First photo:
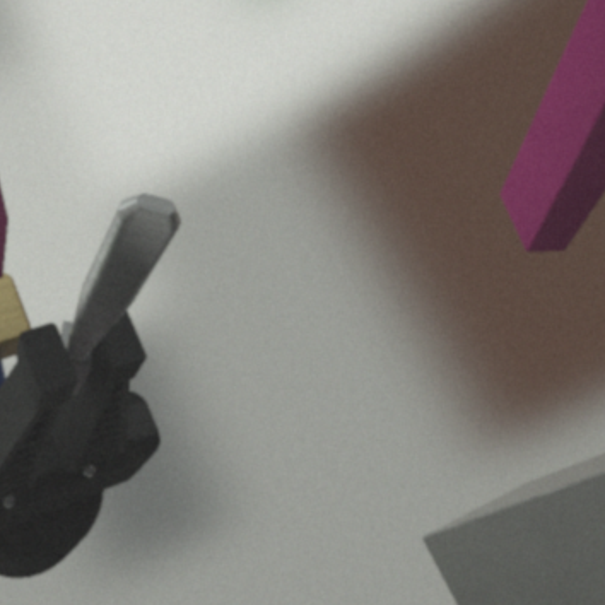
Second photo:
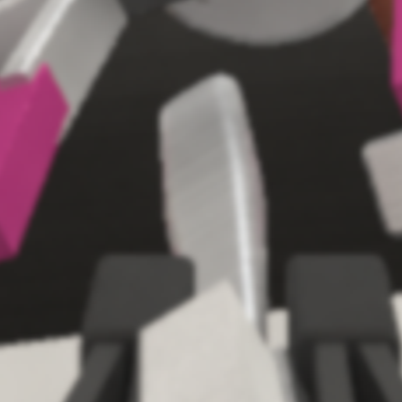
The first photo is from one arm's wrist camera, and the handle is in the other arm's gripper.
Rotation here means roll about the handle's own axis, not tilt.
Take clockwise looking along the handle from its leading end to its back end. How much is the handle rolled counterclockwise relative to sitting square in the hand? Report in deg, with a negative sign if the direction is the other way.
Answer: -29.9
